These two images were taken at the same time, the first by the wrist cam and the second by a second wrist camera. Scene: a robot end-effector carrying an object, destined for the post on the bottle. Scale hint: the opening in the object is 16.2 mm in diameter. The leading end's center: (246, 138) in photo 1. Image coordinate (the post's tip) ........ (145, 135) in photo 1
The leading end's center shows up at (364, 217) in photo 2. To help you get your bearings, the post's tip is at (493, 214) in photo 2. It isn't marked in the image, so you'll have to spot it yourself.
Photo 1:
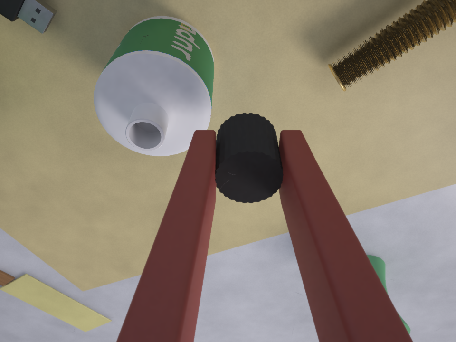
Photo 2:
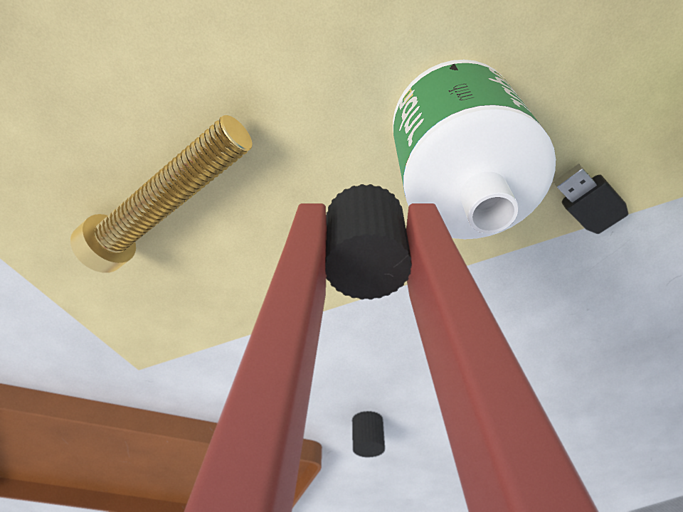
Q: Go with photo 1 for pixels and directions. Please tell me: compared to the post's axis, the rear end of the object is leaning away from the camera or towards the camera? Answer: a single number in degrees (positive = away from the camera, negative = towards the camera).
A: 0
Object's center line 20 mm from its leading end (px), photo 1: (248, 174)
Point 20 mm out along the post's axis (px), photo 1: (134, 170)
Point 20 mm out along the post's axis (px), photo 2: (513, 259)
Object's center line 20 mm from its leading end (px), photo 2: (367, 263)
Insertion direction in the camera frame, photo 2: [0.00, -0.65, 0.76]
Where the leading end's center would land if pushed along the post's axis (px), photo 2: (364, 213)
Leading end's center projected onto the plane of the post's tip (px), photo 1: (246, 136)
